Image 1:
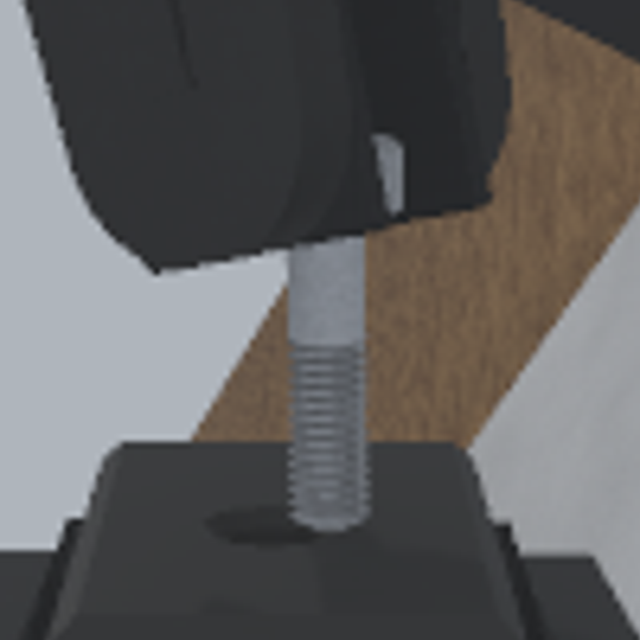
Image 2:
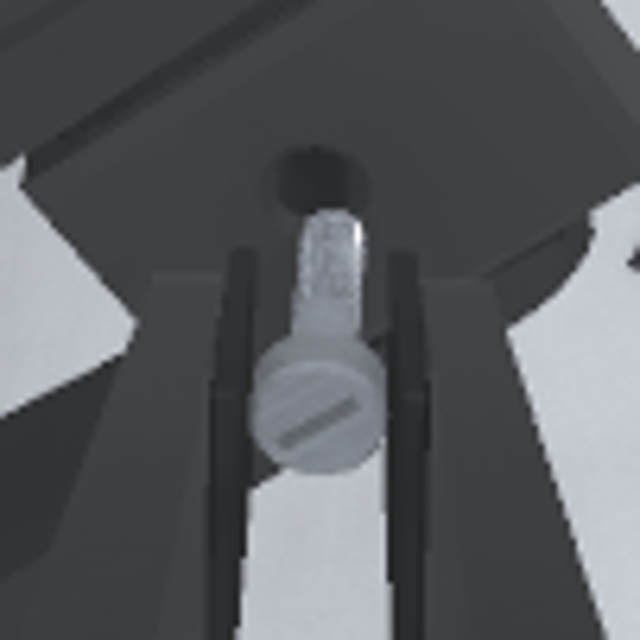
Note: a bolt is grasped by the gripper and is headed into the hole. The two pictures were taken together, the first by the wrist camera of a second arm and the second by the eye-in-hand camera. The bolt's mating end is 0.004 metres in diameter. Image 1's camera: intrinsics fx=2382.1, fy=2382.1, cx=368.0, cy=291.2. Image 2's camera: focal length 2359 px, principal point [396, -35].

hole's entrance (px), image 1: [270, 525]
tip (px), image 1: [330, 517]
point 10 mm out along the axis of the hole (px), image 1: [270, 331]
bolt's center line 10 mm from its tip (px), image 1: [326, 323]
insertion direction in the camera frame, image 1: [-0.01, 0.98, 0.19]
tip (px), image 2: [333, 236]
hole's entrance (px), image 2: [314, 190]
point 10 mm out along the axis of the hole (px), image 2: [311, 281]
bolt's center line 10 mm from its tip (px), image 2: [325, 328]
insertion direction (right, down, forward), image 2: [-0.02, -0.43, 0.90]
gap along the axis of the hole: 0.6 mm
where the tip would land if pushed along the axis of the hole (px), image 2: [333, 230]
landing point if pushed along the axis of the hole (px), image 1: [330, 529]

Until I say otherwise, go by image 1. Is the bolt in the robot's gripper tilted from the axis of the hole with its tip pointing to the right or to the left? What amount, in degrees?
1 deg right

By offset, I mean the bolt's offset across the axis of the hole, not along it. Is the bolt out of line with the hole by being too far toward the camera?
Yes

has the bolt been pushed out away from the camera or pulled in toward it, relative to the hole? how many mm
pulled in toward the camera, 0.6 mm

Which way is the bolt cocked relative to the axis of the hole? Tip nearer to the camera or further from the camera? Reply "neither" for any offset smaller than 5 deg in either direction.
neither

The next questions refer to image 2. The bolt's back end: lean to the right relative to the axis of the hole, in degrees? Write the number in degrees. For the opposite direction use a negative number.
-2

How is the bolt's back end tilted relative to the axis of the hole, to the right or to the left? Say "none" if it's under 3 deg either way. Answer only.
none
